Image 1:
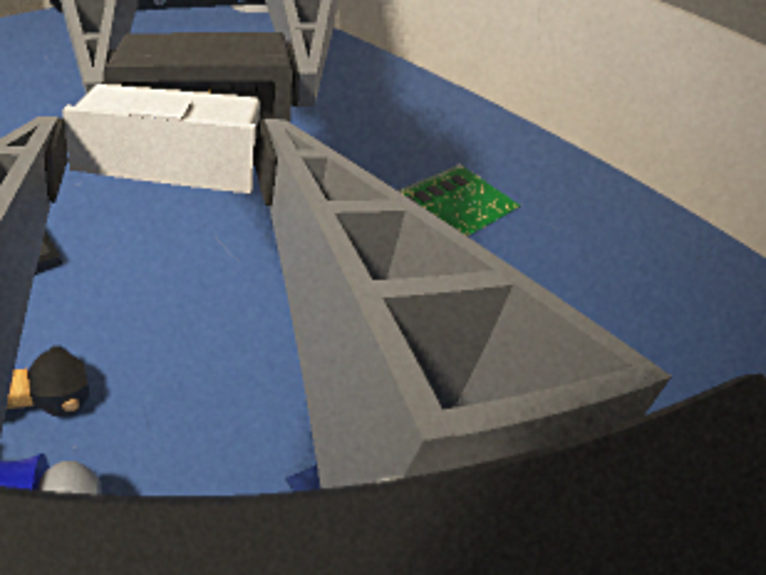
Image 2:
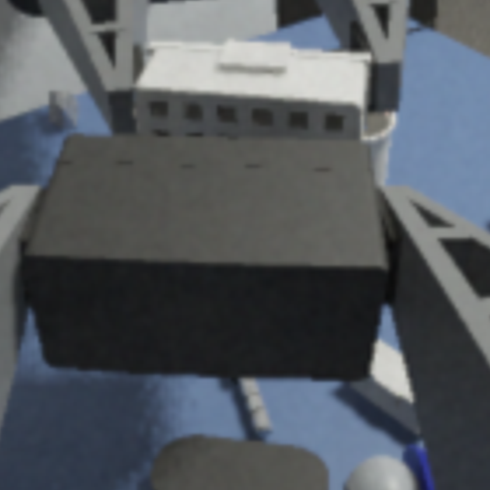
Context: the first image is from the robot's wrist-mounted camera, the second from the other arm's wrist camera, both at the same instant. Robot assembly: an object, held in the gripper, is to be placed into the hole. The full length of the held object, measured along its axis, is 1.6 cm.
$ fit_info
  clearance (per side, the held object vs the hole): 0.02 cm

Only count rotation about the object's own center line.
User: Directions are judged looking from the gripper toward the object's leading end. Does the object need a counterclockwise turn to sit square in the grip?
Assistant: no
